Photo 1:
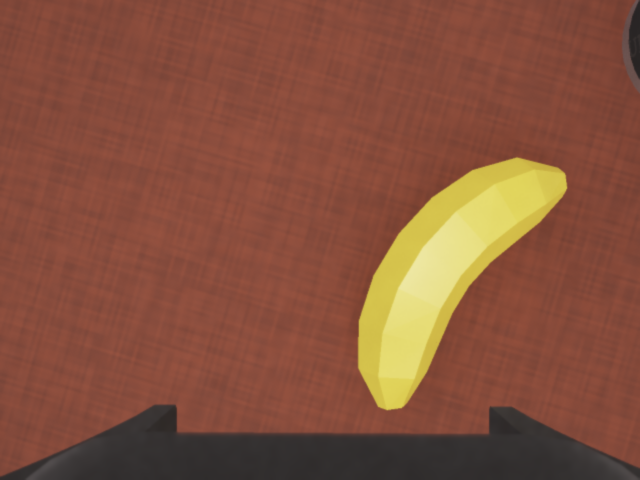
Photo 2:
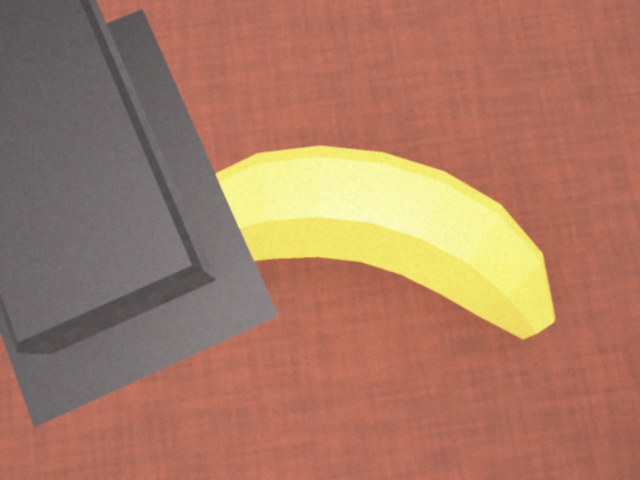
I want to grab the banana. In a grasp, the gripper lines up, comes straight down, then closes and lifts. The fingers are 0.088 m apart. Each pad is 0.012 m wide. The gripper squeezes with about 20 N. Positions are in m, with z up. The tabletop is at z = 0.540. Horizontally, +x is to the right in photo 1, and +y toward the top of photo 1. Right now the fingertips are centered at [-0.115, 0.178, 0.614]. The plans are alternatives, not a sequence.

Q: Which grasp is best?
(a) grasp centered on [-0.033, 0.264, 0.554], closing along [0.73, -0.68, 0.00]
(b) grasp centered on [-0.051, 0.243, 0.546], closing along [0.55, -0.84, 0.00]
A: (b)

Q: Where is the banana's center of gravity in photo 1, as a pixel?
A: [444, 267]
